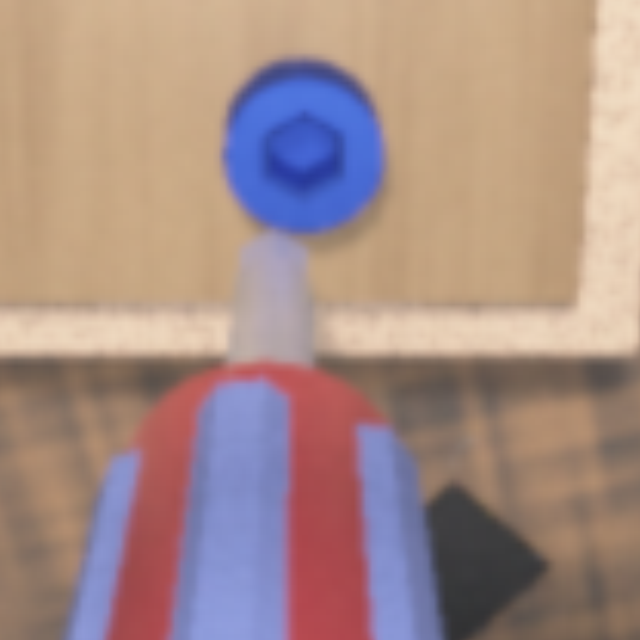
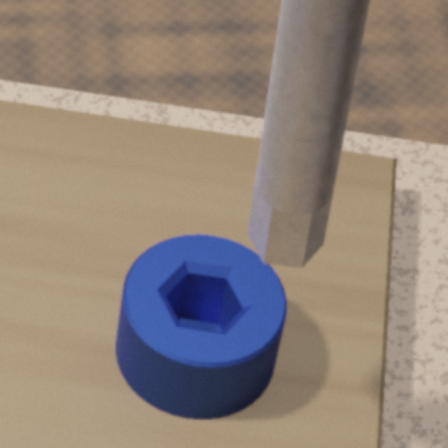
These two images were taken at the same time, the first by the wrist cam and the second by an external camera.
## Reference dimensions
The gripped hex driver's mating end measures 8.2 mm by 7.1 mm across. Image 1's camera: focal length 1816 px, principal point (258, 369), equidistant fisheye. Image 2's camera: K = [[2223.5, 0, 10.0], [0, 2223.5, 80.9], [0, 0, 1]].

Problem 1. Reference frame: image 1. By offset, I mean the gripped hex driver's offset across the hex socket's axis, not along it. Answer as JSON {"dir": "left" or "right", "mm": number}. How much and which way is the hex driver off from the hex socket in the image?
{"dir": "left", "mm": 4.0}
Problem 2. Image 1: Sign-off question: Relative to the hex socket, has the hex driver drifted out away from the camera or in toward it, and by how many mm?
Out away from the camera, 7.0 mm
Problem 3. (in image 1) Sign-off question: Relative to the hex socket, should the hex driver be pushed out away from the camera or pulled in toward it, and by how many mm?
In toward the camera, 7.0 mm
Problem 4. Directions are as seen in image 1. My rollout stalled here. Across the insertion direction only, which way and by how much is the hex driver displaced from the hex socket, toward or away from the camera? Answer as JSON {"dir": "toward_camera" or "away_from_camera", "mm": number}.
{"dir": "away_from_camera", "mm": 7.0}
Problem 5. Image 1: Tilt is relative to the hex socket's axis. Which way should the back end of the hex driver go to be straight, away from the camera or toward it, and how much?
Away from the camera, 2 degrees.
